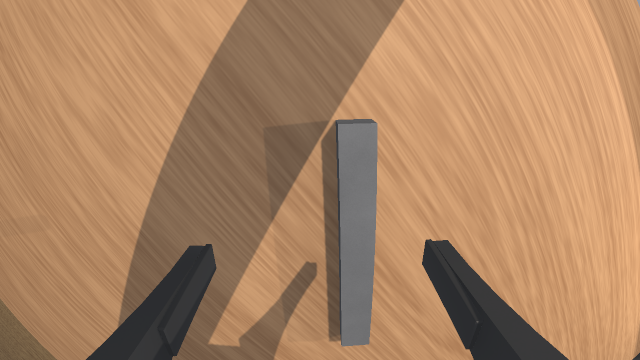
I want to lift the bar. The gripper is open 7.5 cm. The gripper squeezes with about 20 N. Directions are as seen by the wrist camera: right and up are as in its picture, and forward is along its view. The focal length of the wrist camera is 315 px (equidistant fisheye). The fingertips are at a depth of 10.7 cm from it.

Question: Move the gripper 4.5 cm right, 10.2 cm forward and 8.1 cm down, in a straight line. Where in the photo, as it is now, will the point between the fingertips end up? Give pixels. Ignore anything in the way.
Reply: (380, 327)

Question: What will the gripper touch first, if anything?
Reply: Nothing

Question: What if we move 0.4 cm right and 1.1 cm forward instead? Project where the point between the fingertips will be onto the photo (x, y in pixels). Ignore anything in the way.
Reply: (329, 250)

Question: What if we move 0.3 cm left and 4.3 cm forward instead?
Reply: (312, 235)

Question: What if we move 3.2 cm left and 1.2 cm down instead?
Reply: (231, 285)
